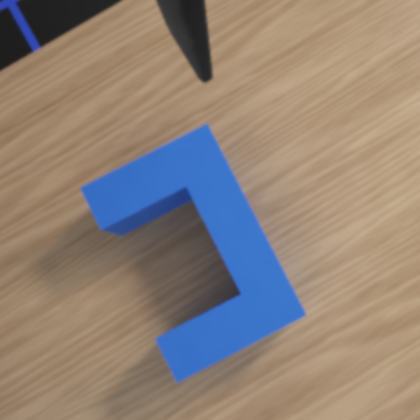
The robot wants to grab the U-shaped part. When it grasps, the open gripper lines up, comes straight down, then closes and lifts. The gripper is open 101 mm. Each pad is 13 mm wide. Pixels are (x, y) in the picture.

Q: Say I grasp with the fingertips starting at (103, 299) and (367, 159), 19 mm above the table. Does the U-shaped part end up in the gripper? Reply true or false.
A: true
